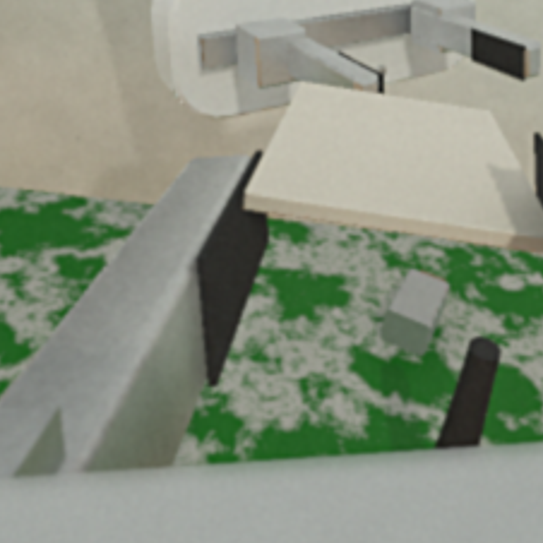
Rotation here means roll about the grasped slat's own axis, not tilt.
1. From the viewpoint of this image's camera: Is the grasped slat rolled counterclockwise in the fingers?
No
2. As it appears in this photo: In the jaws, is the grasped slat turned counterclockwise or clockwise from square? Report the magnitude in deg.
Clockwise, 13 degrees
